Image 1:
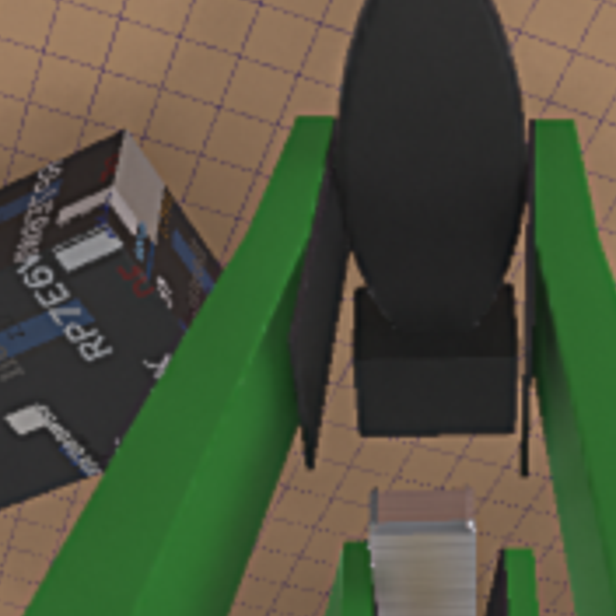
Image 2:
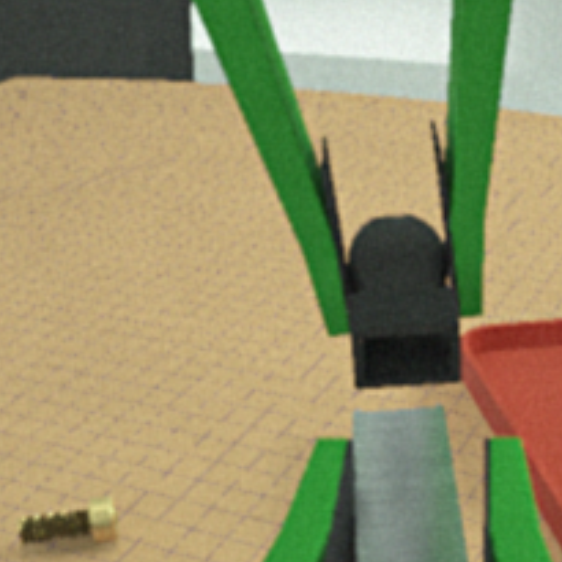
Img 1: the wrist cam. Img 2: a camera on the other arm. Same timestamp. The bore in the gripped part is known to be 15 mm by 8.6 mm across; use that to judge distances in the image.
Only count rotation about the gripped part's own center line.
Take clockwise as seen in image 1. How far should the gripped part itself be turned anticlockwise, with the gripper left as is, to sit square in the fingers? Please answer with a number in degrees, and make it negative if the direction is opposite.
-5
